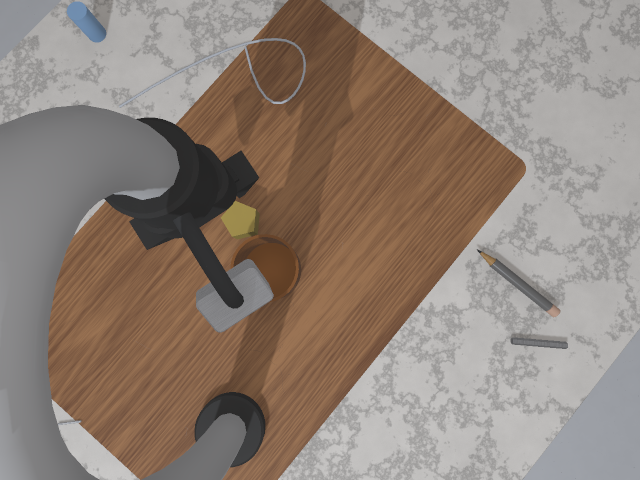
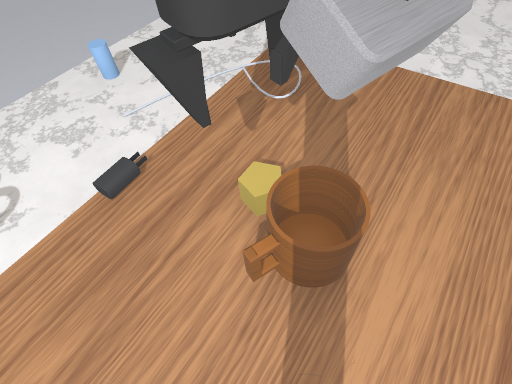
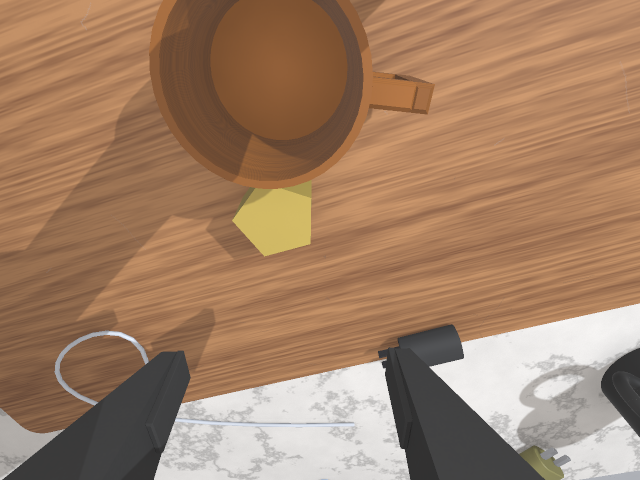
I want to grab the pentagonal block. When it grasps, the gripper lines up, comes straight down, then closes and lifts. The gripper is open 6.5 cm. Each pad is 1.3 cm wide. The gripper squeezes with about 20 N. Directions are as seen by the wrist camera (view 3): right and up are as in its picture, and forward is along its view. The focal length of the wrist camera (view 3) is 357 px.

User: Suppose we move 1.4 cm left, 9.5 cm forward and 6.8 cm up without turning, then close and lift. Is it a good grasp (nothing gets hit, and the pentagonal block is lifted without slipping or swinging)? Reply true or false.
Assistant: true

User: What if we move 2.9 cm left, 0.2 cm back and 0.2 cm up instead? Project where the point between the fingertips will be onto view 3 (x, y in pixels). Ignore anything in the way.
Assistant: [197, 358]

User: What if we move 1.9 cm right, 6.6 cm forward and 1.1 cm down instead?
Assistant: [336, 339]

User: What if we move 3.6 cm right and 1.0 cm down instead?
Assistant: [396, 392]

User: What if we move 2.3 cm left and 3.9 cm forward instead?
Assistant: [243, 331]

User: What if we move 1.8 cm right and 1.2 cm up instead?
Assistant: [341, 325]

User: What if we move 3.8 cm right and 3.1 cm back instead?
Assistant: [433, 405]

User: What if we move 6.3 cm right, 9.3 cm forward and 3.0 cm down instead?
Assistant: [408, 358]
